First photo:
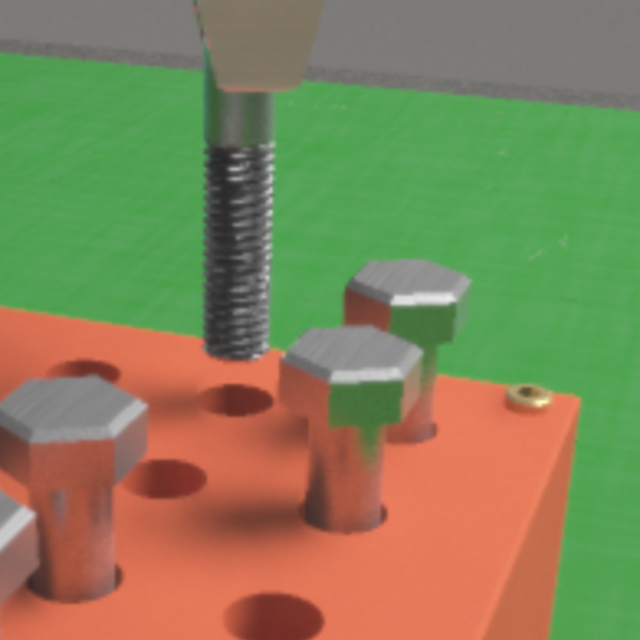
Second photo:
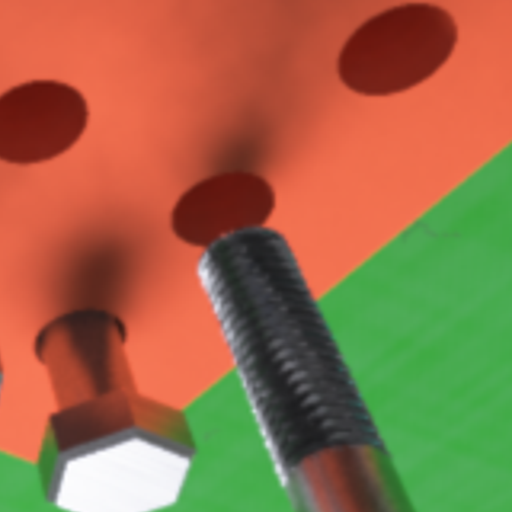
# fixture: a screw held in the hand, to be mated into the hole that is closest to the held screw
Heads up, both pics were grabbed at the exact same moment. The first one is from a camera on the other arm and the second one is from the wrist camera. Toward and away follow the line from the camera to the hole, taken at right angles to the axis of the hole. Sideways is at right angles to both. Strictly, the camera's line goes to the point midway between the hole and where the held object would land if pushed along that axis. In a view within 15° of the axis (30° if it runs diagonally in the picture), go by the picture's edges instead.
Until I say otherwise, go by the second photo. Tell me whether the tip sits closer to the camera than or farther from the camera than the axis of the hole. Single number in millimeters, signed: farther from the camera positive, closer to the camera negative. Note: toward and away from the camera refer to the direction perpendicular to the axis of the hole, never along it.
0.0
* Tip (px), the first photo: (235,351)
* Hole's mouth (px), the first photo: (235,400)
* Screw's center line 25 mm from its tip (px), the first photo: (239,137)
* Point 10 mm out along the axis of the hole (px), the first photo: (236,320)
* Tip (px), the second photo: (242,256)
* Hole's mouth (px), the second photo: (222,210)
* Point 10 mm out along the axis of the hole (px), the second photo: (255,285)
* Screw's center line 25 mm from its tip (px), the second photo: (338,477)
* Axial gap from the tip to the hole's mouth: 6.3 mm
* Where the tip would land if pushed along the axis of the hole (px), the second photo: (222,210)
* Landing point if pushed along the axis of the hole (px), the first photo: (235,400)
